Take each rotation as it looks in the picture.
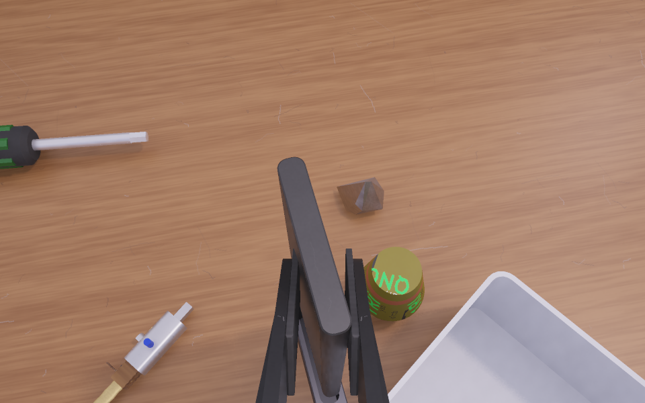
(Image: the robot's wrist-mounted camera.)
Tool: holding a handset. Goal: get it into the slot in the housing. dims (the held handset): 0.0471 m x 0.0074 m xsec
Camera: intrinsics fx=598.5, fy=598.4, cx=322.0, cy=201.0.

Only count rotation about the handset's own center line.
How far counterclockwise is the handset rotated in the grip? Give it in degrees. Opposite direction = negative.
+15

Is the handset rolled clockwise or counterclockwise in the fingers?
Counterclockwise
